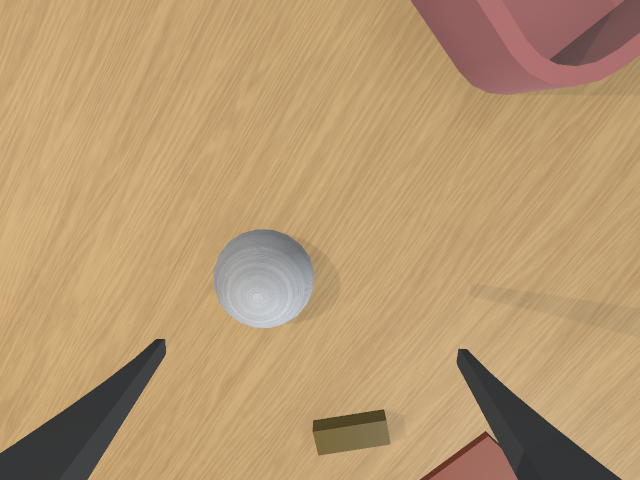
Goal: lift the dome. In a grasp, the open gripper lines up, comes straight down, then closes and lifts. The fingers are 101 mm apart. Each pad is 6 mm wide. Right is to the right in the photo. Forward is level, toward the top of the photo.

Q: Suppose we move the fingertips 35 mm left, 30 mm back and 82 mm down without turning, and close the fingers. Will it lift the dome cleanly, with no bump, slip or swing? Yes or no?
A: No

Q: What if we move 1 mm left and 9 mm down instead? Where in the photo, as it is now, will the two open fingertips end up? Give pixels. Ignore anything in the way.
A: (171, 333) and (446, 342)

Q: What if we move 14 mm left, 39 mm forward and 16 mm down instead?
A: (130, 224) and (414, 234)

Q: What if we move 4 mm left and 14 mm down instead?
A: (167, 325) and (433, 334)

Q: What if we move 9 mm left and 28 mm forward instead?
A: (128, 268) and (438, 279)

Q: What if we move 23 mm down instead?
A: (186, 315) and (439, 323)

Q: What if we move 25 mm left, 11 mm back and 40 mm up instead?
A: (20, 463) and (408, 475)

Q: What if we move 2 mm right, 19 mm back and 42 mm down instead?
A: (208, 333) and (429, 340)
